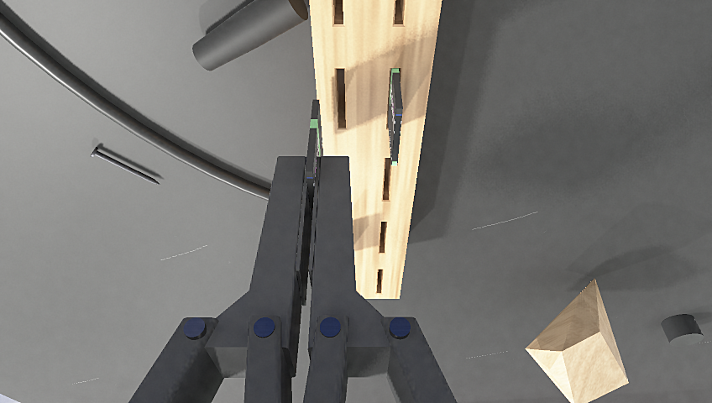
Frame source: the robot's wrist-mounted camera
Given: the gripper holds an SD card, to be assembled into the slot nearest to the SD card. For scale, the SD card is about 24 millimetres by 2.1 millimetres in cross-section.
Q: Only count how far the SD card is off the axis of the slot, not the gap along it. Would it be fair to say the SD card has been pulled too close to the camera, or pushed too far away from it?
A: pushed

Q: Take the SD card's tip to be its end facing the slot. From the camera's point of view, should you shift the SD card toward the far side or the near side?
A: The near side

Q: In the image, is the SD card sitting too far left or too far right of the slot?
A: Left

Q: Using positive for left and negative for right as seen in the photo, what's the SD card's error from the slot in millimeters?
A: +7.2 mm
